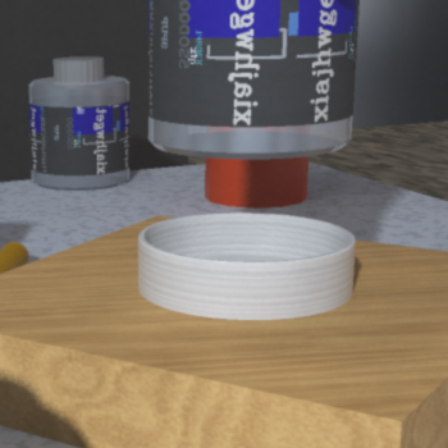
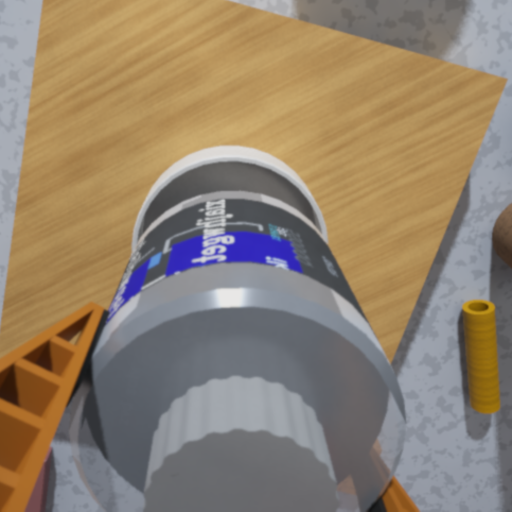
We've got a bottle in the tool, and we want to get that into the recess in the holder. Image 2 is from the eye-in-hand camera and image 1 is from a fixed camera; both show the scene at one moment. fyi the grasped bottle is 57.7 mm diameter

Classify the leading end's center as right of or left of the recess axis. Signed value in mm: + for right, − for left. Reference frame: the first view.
0.0
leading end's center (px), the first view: (247, 144)
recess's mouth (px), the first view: (245, 235)
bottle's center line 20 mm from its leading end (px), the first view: (249, 74)
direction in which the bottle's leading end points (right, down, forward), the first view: [0.03, 0.96, 0.29]
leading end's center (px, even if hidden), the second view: (232, 290)
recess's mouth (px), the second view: (230, 253)
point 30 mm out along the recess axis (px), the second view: (232, 295)
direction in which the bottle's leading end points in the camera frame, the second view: [-0.02, -0.33, 0.94]
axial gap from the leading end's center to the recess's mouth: 27.2 mm
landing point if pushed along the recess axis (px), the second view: (230, 253)
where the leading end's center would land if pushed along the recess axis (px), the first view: (245, 235)
